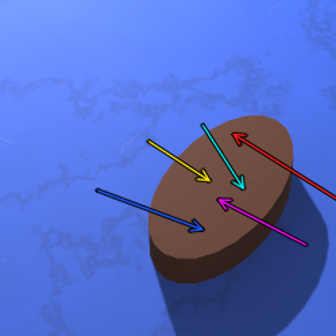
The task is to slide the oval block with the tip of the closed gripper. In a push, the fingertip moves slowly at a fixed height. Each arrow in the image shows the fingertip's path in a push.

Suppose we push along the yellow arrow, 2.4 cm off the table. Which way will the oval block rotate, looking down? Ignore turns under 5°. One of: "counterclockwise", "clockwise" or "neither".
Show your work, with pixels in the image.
The push goes from (148, 141) to (209, 180).
In the image, it goes mostly right.
The center of mass is at (222, 197). Projected to the push's height, it's at (222, 188).
The push's line passes through the center of mass.
Pushing right, through the center of mass, slides it with almost no turn.
Answer: neither
